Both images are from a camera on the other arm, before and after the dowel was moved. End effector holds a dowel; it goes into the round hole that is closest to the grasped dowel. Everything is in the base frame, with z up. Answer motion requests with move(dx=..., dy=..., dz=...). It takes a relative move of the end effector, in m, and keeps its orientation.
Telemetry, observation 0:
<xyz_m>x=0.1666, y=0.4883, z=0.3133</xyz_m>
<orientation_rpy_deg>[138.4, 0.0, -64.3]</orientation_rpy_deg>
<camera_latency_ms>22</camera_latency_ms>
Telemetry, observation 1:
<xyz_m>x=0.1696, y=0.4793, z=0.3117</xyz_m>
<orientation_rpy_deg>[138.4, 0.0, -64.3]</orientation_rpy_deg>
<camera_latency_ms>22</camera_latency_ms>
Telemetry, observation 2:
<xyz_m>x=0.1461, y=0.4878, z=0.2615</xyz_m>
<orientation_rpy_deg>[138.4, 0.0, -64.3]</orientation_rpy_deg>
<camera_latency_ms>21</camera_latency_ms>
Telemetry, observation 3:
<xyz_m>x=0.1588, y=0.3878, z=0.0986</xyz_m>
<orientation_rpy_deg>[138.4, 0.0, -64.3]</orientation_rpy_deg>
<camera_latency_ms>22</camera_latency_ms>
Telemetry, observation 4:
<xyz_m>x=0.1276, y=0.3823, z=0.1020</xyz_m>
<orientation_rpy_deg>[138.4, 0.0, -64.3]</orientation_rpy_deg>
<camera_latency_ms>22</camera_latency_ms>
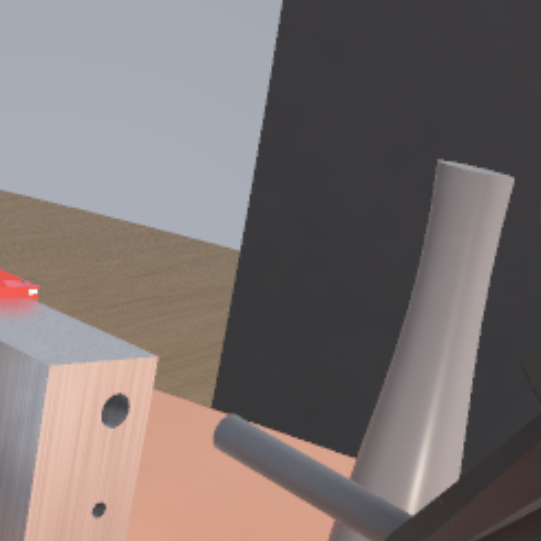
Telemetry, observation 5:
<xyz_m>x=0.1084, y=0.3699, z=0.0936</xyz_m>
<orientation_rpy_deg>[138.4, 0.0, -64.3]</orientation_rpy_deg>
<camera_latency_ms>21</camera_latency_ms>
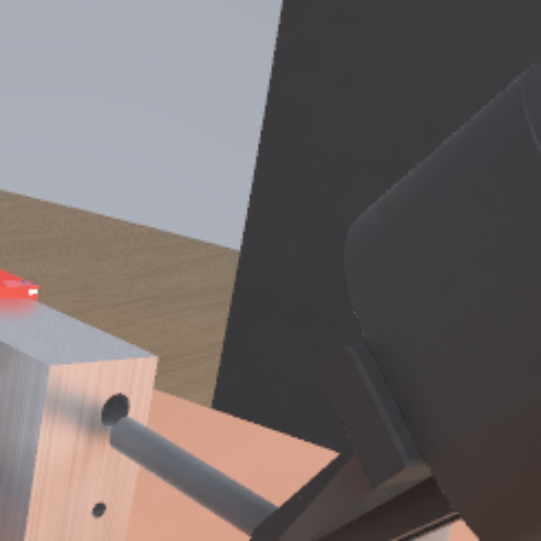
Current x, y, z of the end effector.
x=0.1084, y=0.3699, z=0.0936

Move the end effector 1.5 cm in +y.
move(dx=0.0000, dy=0.0150, dz=0.0000)
